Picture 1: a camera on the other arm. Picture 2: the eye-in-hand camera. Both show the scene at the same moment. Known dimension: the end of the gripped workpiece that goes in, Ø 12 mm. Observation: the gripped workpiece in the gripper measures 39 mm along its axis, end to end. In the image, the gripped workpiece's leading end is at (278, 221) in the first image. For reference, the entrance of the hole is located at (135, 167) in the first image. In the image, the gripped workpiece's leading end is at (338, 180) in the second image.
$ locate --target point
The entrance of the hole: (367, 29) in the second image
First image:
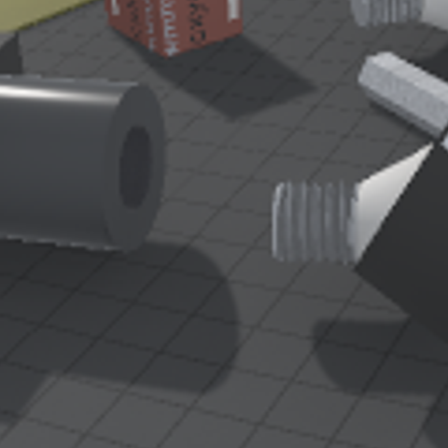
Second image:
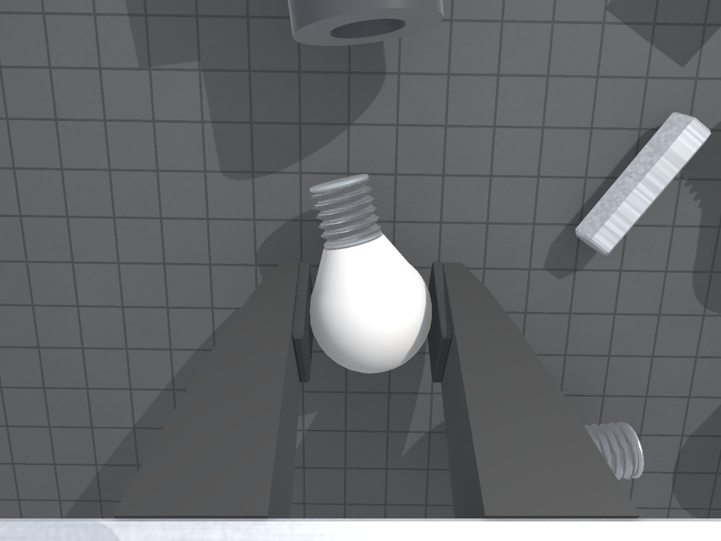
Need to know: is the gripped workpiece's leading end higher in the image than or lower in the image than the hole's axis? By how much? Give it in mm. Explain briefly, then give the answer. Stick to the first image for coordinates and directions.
Leading end at (278, 221), hole at (135, 167)
Gap along the axis ≈ 25.4 mm
Pushed straight in, it lands at (116, 207)
Its miss has a component of 41.2 px toward the bottom of the picture
Scale that way ≈ 6.55 px/mm
Offset = 41.2 / 6.55 = 6.3 mm
=> Lower, 6.3 mm
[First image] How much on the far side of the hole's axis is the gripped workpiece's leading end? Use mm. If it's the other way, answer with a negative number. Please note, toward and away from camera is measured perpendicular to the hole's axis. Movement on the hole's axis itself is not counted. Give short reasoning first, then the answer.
The first image: leading end at (278, 221), hole at (135, 167)
The second image: leading end at (338, 180), hole at (367, 29)
Let g be the gap along the axis, d the offset away from the first image's camera, and s the offset downward in the first image
s ≈ 6.3 mm
In the first image it looks 21.2 mm out along the axis: 0.93 g + 0.37 d - 0.01 s = 21.2
In the second image it looks -8.5 mm across the axis (right is positive): 0.85 d - 0.53 s = -8.5
Solving: g = 25.3 mm, d = -6.1 mm
=> -6.1
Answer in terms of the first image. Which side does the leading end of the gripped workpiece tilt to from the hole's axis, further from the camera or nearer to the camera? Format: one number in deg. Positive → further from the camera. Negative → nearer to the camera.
-6
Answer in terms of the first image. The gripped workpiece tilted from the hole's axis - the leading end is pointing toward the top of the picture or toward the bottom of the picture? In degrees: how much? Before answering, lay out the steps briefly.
Leading end at (278, 221)
10 mm back along its center line: (347, 223)
If it were straight, that would be at (345, 227)
The difference has a component of 4.1 px toward the top of the picture
At about 7.03 px/mm, that's 4.1 / 7.03 = 0.6 mm
Its tail end leans asin(0.6 / 10) = 3° that way, so its leading end points toward the bottom of the picture
=> Down, 3 deg
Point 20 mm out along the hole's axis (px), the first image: (259, 177)
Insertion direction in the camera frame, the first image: [-0.90, -0.03, 0.44]
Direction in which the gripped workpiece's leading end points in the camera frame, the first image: [-0.94, 0.01, 0.34]
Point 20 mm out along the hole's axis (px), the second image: (380, 146)
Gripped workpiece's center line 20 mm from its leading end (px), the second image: (362, 279)
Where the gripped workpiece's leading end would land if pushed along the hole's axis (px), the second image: (320, 38)
